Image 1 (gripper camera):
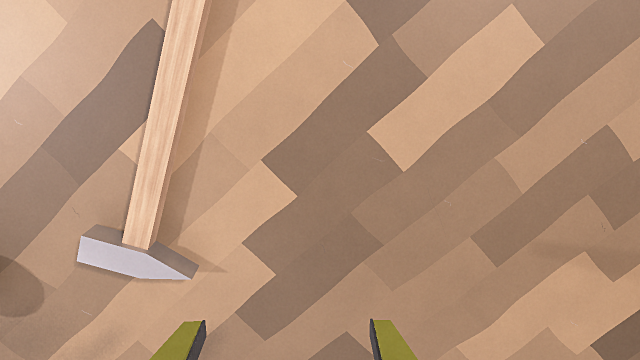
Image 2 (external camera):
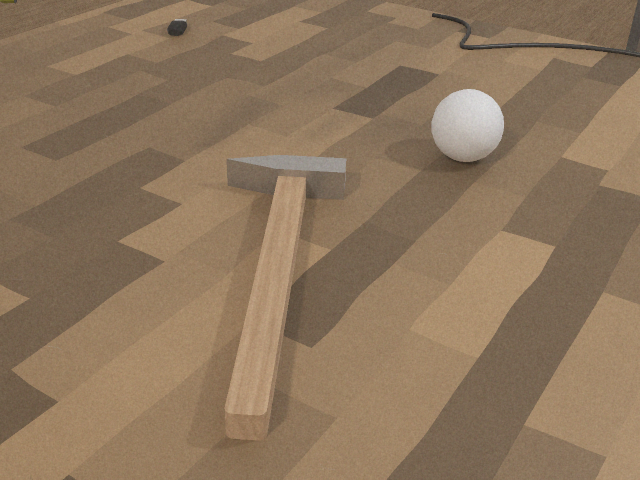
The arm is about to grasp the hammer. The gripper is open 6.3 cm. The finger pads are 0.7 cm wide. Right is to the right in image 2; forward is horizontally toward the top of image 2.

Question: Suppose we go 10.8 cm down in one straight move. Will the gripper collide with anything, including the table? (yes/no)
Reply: no
